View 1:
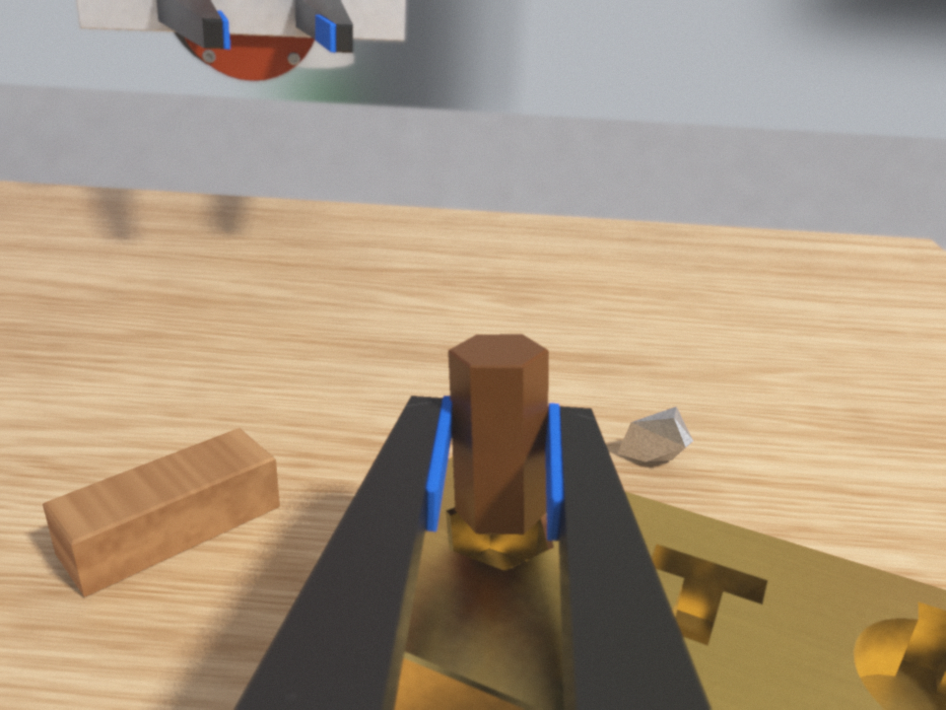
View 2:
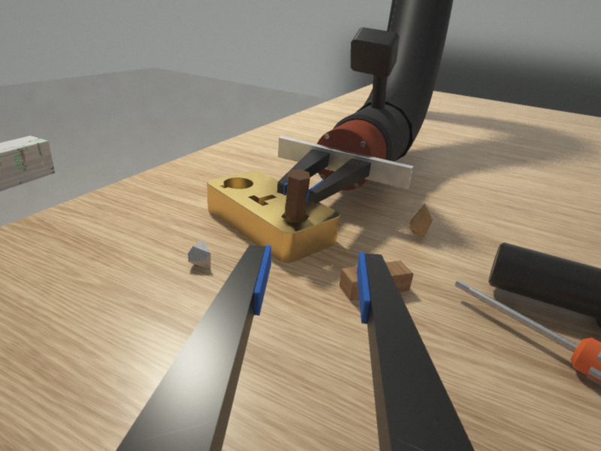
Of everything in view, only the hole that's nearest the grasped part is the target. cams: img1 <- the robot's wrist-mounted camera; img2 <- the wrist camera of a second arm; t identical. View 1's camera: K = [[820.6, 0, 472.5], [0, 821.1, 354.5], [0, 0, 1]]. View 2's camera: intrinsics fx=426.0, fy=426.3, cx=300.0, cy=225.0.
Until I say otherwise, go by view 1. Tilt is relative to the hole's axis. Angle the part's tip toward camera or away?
away
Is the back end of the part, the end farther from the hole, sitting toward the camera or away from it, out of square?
Away from it
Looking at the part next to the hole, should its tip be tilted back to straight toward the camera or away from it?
Its tip should be tilted back away from the camera.
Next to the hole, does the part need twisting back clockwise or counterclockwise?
clockwise
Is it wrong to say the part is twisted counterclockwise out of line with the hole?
No
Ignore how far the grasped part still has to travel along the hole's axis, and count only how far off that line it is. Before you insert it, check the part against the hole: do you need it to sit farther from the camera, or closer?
Closer
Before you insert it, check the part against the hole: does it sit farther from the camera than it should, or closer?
Farther
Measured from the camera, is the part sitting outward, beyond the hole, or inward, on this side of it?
Outward
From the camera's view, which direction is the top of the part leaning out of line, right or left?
Left
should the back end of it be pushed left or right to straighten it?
right
